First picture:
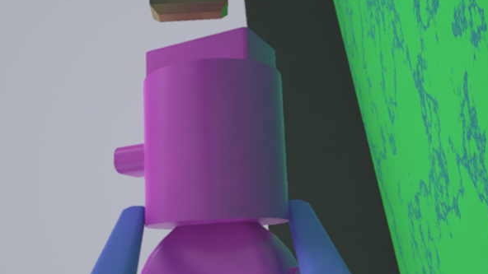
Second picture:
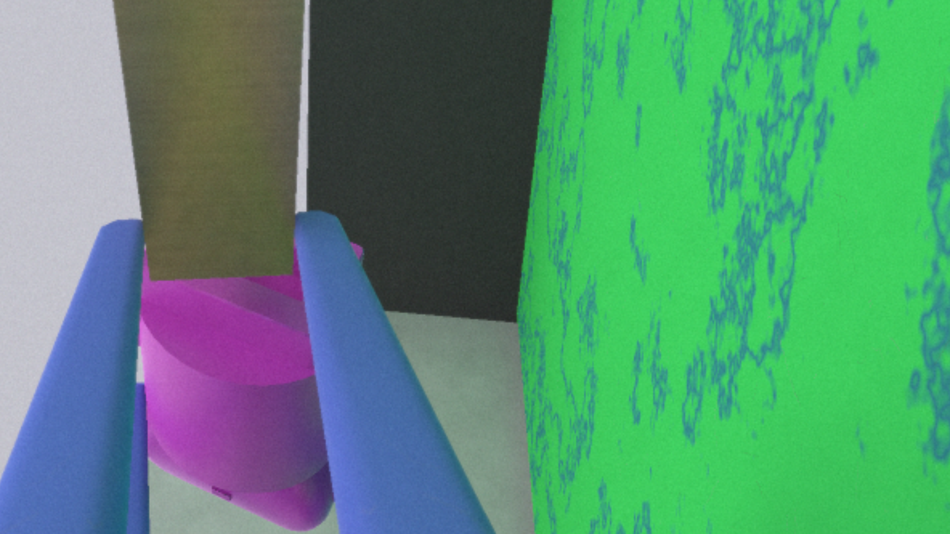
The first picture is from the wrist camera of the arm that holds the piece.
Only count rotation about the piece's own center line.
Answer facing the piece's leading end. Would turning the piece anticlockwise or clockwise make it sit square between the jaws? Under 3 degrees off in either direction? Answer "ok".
anticlockwise

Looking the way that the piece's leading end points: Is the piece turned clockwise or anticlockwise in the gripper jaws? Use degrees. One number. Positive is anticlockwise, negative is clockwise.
29
